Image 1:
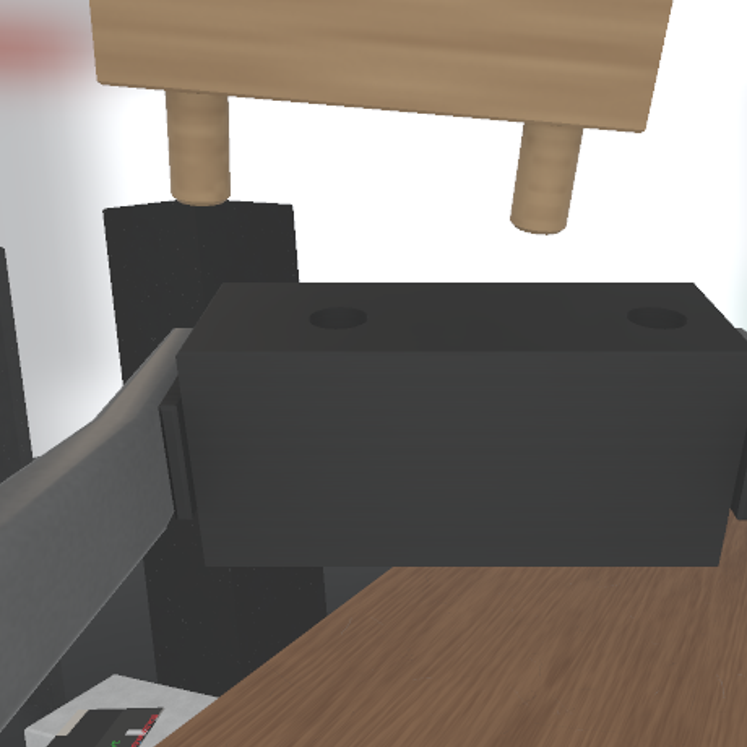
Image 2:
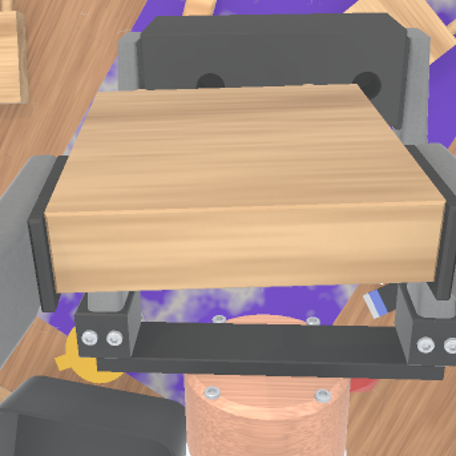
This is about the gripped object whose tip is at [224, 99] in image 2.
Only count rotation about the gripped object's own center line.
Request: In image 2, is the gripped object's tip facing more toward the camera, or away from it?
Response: away
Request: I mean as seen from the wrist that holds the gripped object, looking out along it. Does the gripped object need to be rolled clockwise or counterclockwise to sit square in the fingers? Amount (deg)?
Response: 0.0°
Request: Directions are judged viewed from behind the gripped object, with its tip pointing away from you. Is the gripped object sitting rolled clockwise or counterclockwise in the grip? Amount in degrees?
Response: 0.0°
